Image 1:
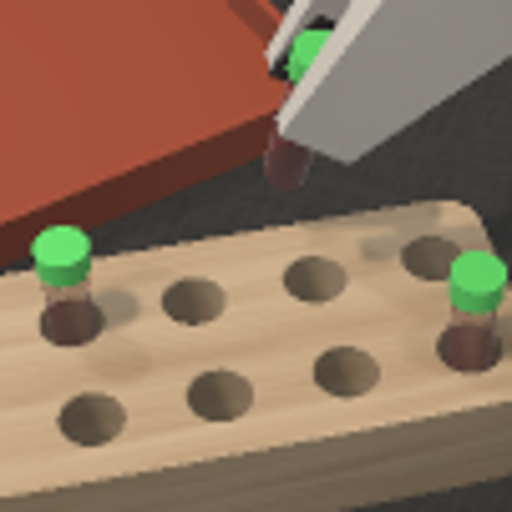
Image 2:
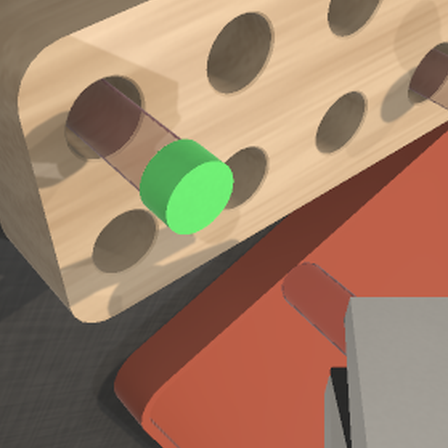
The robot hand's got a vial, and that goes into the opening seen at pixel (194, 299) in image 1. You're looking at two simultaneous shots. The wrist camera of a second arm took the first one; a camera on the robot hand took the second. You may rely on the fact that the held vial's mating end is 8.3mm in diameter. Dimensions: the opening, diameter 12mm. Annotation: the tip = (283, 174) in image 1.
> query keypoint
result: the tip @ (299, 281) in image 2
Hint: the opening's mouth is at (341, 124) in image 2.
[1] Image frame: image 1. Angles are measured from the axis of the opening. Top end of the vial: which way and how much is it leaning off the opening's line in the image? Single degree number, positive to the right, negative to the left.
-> 10°

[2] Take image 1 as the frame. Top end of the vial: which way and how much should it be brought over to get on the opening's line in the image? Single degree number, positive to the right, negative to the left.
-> -10°

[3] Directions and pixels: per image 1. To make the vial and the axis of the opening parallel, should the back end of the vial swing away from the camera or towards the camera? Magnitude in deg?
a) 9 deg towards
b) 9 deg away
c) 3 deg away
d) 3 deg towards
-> b

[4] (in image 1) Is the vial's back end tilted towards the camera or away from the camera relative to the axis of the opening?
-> towards
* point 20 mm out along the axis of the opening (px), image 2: (430, 179)
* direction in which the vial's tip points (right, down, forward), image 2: [-0.42, -0.51, 0.75]
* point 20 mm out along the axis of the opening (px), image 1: (189, 227)
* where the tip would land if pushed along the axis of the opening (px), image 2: (250, 239)

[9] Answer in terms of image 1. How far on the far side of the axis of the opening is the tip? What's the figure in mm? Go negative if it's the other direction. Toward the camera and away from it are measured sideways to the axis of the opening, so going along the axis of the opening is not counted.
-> +19.5
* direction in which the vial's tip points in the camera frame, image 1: [-0.19, 0.54, 0.82]
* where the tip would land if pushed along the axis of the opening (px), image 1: (283, 222)
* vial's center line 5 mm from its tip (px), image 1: (288, 158)
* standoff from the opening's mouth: 13.4 mm
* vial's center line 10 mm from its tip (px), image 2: (334, 311)
